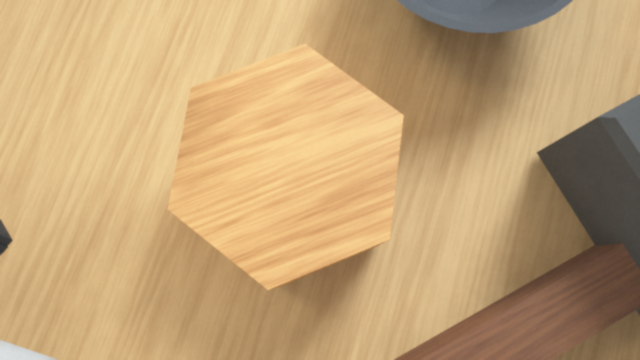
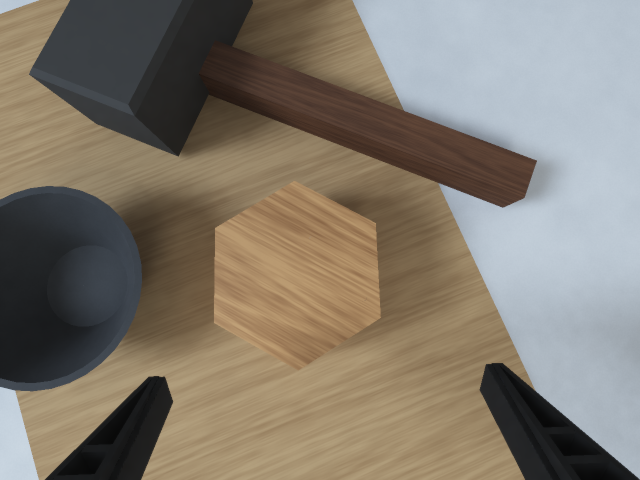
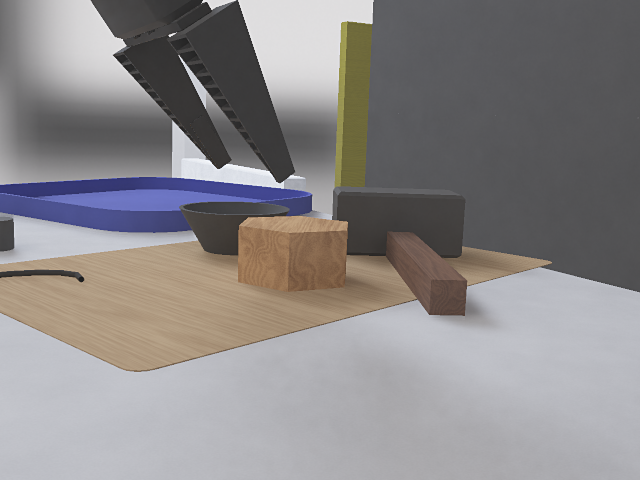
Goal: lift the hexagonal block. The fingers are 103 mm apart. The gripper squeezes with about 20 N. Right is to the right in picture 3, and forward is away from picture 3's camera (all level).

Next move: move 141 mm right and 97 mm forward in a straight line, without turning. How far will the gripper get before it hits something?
All the way
